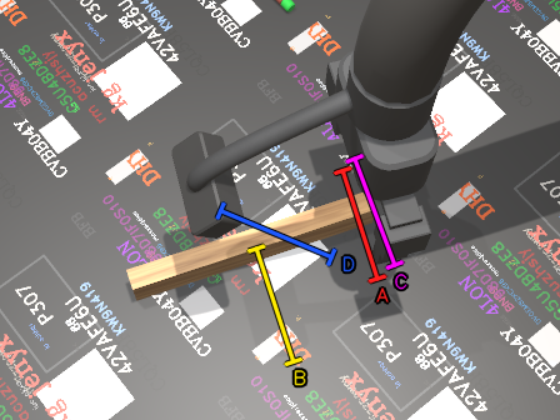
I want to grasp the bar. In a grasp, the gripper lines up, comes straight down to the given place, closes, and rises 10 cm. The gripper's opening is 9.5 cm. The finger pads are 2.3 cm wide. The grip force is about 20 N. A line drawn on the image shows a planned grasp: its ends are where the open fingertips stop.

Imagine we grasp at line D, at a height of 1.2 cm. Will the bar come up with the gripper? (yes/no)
yes
